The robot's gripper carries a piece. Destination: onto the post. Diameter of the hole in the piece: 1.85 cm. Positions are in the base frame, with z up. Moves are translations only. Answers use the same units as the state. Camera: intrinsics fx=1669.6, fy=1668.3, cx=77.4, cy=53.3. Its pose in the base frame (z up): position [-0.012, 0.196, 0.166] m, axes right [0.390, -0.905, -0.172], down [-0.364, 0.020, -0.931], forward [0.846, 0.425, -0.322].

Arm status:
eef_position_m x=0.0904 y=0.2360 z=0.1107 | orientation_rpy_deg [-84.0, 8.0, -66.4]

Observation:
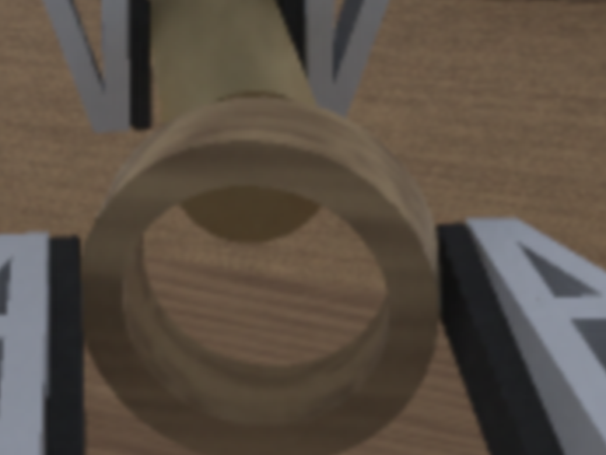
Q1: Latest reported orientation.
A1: [-84.0, 8.0, -66.4]
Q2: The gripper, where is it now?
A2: x=0.0904 y=0.2360 z=0.1107
